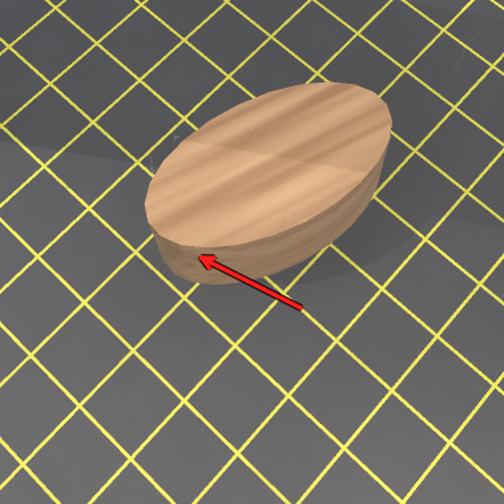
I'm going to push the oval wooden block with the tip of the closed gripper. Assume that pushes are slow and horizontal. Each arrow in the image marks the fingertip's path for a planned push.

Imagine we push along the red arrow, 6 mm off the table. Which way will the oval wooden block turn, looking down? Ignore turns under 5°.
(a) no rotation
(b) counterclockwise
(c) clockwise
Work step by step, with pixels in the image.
The push goes from [300, 307] to [201, 257].
In the image, it goes mostly left.
The center of mass is at [271, 185]. Projected to the push's height, it's at [271, 200].
The push's line passes below the center of mass.
Pushing left, below the center of mass, turns it clockwise.
Answer: c
